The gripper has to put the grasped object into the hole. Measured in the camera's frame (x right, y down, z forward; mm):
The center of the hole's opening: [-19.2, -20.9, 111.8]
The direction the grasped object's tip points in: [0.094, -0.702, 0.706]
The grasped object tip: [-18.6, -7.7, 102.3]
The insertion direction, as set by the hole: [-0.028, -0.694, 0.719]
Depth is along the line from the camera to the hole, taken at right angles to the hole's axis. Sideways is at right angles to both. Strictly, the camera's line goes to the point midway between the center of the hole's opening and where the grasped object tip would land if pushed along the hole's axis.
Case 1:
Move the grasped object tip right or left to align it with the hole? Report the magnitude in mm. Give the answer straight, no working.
Left, 0.9 mm
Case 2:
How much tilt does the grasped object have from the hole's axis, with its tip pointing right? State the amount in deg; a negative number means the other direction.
7
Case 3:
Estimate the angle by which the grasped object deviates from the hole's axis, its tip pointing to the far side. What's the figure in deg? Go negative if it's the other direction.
-3
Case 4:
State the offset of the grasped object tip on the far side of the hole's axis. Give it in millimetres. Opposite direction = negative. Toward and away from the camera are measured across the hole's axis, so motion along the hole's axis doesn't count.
2.8
